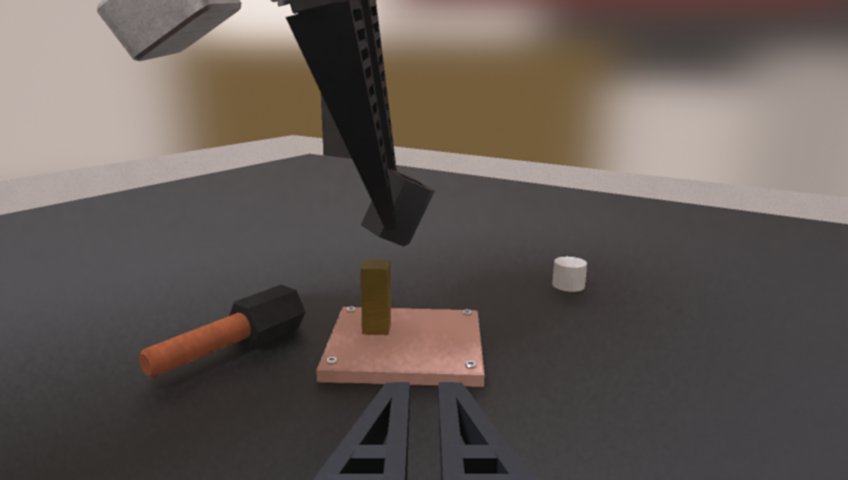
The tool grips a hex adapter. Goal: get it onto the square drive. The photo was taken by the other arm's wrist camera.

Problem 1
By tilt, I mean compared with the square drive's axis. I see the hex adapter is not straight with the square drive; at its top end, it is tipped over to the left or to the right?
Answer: It is tipped to the right.
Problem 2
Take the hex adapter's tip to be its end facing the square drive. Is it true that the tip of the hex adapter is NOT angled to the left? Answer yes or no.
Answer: no
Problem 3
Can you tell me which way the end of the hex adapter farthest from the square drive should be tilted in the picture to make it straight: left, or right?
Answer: Left
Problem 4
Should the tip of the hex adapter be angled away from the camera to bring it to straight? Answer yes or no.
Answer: yes
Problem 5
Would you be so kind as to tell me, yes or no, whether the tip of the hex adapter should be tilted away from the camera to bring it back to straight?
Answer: Yes
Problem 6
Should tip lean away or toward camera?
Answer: away
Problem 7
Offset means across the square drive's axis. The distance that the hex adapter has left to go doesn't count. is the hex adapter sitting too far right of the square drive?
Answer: yes
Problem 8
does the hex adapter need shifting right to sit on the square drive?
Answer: no
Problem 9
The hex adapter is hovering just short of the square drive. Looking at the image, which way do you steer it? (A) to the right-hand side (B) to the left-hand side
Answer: B
